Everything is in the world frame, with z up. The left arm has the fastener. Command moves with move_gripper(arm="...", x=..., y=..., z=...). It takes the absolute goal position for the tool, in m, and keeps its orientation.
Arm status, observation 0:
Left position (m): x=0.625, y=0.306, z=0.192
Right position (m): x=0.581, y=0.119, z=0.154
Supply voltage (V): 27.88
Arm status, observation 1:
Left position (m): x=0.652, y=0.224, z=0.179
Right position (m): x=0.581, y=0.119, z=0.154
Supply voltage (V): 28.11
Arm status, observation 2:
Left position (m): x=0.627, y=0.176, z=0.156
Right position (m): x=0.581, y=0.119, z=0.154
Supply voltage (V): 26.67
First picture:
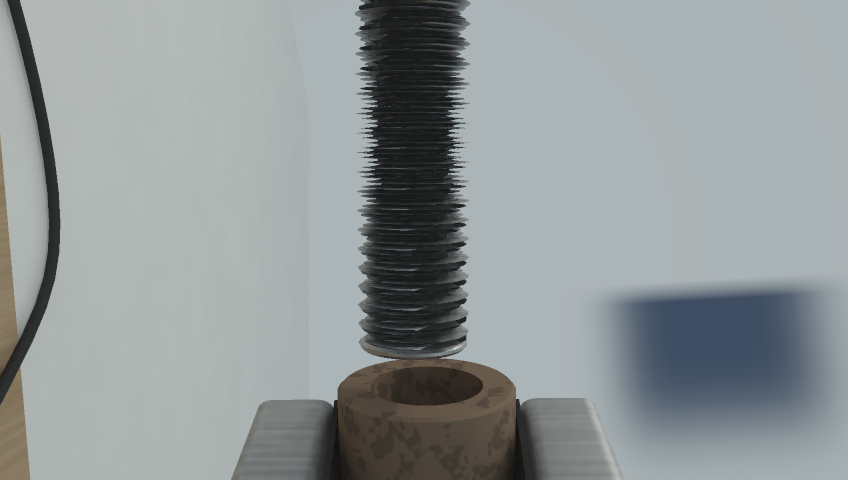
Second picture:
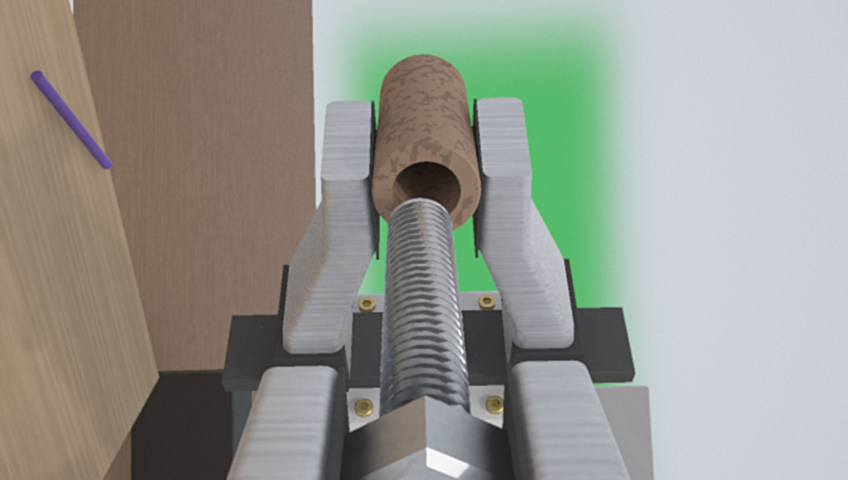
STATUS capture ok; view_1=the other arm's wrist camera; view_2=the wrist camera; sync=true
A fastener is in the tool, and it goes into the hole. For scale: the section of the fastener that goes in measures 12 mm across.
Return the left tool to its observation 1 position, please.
move_gripper(arm="left", x=0.652, y=0.224, z=0.179)

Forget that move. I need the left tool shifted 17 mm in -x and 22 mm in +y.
move_gripper(arm="left", x=0.610, y=0.198, z=0.156)
